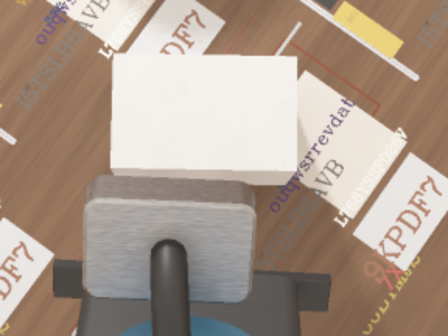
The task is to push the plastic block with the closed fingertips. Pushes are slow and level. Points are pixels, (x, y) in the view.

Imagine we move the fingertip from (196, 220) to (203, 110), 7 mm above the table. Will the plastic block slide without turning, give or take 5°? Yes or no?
Yes
